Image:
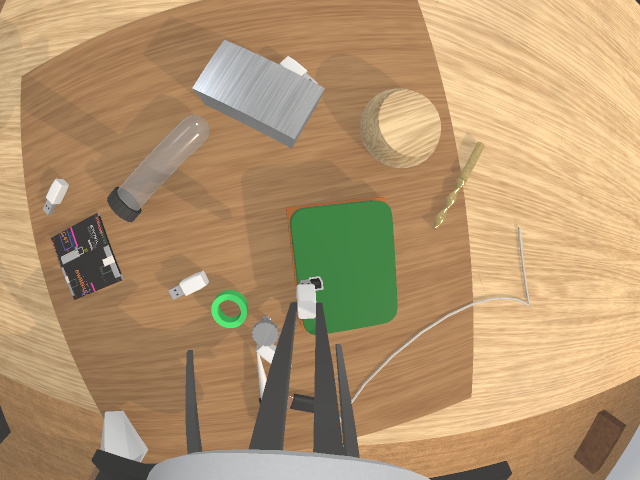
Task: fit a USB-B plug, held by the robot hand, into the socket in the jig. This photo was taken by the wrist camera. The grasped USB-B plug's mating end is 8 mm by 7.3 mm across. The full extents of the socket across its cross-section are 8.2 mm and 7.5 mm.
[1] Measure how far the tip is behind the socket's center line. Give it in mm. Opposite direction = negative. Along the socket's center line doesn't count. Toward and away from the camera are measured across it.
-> -6
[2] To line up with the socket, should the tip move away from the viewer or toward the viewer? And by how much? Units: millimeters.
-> away, 6 mm
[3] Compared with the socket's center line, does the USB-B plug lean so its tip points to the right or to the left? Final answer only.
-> right
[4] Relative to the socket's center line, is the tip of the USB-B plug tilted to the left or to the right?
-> right
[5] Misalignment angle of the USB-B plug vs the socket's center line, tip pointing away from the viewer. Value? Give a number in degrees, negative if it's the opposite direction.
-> -9
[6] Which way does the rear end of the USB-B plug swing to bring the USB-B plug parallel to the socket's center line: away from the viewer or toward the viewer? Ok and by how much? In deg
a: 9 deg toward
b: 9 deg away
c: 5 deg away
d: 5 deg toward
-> a
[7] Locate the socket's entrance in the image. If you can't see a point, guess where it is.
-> (315, 283)
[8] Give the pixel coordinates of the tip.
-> (305, 284)
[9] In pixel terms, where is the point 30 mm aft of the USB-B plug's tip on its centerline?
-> (306, 309)
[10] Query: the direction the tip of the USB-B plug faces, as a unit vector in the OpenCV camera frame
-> [-0.07, -0.32, 0.94]
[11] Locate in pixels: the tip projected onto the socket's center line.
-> (317, 289)
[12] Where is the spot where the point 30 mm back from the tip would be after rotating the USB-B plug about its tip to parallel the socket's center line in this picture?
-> (310, 299)
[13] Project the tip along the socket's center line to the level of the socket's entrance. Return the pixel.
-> (303, 279)
